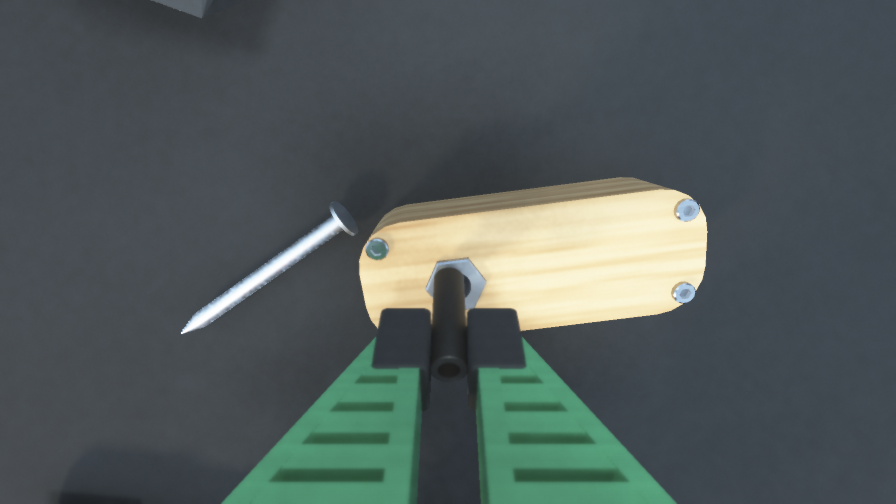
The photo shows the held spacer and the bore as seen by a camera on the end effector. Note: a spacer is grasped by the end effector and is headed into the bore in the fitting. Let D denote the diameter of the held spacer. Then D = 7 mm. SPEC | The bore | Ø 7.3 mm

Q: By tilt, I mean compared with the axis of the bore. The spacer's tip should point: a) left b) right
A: a
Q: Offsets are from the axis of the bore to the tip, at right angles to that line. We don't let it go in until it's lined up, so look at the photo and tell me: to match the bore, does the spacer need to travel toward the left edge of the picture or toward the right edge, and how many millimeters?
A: Toward the right edge, 1.6 mm
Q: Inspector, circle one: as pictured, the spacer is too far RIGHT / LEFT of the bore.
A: Left
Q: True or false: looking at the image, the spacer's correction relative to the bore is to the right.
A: True
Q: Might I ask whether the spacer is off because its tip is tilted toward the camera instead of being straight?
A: Yes
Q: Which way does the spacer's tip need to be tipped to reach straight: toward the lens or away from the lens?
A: Away from the lens, by 17.2°.
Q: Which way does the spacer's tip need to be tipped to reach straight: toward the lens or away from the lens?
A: Away from the lens, by 17.2°.
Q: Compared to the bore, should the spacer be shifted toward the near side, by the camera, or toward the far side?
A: Toward the far side, 3.1 mm.
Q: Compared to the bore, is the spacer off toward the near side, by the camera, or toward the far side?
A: Toward the near side, 3.1 mm.
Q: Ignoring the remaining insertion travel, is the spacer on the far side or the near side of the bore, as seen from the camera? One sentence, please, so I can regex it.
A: It is on the near side.
